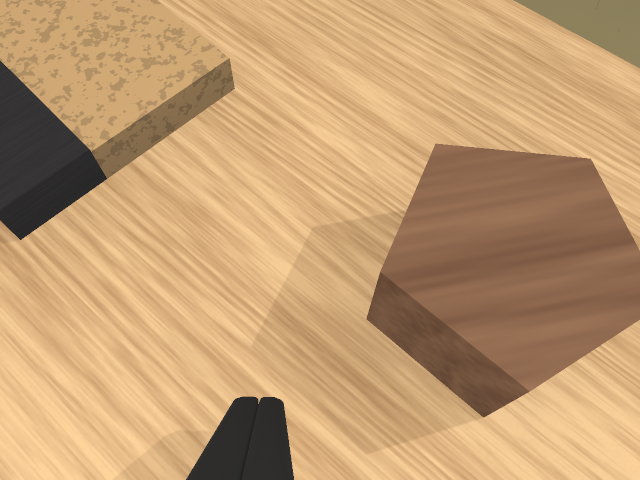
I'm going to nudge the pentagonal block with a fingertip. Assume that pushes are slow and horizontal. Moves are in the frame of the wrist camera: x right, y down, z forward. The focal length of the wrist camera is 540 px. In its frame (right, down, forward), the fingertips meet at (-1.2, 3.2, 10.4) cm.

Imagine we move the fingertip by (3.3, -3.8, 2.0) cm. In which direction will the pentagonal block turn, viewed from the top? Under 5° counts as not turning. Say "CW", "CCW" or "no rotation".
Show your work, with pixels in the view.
The push goes from (259, 404) to (411, 210).
In the view, it goes mostly up.
The center of mass is at (497, 273).
The push's line passes left of the center of mass.
Pushing up, left of the center of mass, turns it clockwise.
Answer: CW

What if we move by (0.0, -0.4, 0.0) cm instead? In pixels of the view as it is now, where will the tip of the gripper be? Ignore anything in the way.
(259, 381)
